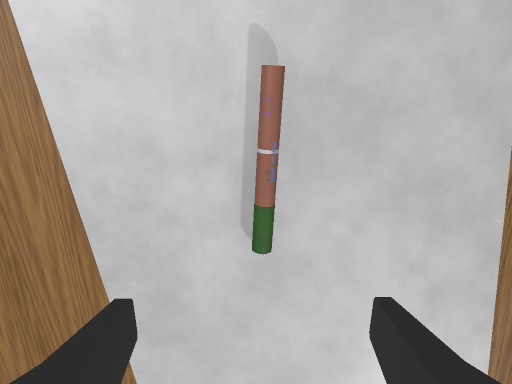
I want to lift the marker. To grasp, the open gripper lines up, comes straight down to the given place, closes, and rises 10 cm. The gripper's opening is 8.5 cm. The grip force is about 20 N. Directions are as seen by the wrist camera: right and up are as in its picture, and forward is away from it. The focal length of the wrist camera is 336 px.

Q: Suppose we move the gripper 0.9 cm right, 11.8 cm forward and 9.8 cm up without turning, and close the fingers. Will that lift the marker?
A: Yes.
